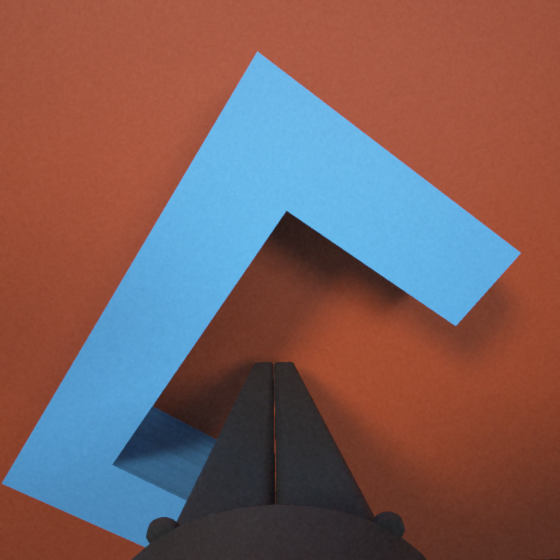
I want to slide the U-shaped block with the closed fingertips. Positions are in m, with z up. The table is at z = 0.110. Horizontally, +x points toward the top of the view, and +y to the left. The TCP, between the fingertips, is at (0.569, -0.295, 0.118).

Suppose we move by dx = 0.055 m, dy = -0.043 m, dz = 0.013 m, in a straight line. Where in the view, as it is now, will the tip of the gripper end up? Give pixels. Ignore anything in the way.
(425, 226)

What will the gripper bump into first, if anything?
The U-shaped block
